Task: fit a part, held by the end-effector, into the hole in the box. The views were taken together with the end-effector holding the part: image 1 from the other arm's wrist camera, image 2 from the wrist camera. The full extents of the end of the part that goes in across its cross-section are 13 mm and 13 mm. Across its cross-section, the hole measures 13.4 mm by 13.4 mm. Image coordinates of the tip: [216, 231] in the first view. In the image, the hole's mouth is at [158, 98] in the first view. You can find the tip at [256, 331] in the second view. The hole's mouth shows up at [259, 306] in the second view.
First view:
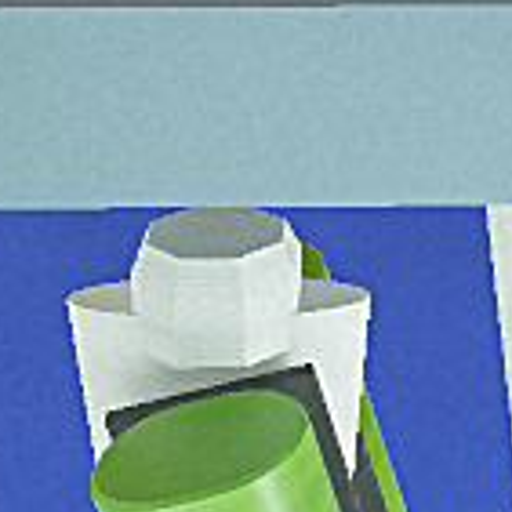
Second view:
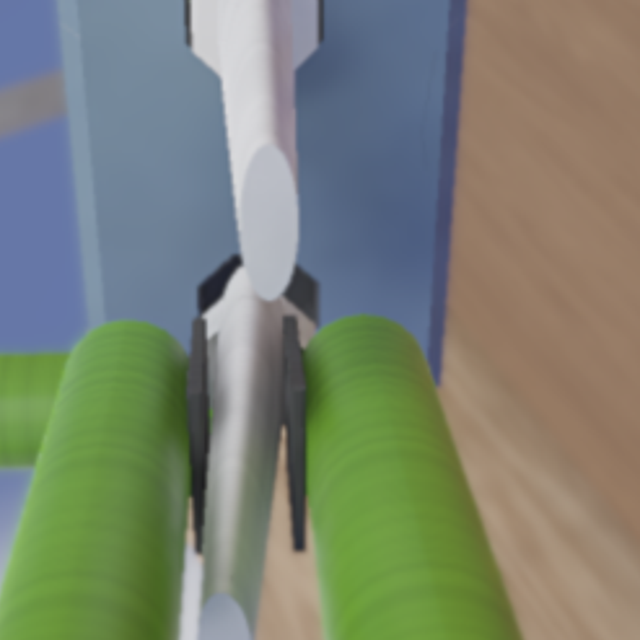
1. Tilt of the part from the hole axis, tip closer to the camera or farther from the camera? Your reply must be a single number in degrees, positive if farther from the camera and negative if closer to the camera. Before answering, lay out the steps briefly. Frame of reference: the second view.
If it were straight, the part would be seen about 33° from end-on
It's seen about 33° from end-on
Its tail end leans 33 - 33 = 0°
Answer: 0

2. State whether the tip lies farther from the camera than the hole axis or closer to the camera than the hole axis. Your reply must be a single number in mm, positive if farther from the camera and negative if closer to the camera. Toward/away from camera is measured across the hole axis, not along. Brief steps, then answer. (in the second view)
The second view: tip at [256, 331], hole at [259, 306]
The first view: tip at [216, 231], hole at [158, 98]
Let g be the gap along the axis, d the offset away from the second view's camera, and s the offset to the right in the second view
s ≈ -0.4 mm
In the second view it looks 2.7 mm out along the axis: 0.54 g + 0.84 d = 2.7
In the first view it looks 10.9 mm out along the axis: 0.91 g - 0.07 d - 0.4 s = 10.9
Solving: g = 11.5 mm, d = -4.2 mm
Answer: -4.2

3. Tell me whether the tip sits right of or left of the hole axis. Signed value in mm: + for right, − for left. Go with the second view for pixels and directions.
-0.4

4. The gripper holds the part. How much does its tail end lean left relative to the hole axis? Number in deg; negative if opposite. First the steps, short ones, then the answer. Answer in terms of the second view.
Tip at [256, 331]
30 mm back along its center line: [239, 501]
If it were straight, that would be at [265, 502]
The difference has a component of 26.0 px left
At about 10.35 px/mm, that's 26.0 / 10.35 = 2.5 mm
Its tail end leans asin(2.5 / 30) = 5° that way, so its tip points right
Answer: 5
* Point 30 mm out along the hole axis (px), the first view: [177, 428]
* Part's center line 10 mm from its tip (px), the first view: [220, 346]
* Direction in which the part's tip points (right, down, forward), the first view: [-0.01, -0.96, -0.27]
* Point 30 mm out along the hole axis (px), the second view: [267, 461]
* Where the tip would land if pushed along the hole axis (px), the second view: [253, 278]
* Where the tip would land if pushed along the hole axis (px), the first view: [209, 100]
